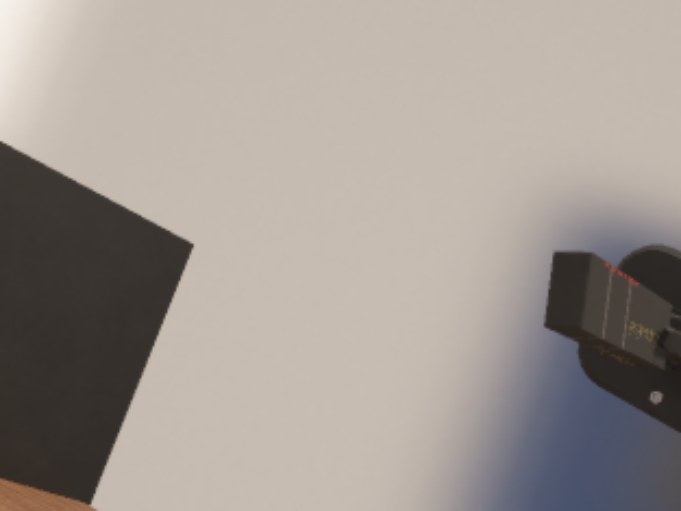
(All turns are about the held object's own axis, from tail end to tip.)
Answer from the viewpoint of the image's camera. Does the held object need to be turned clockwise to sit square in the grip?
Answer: yes
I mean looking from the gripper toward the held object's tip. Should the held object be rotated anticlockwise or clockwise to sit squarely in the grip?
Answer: anticlockwise
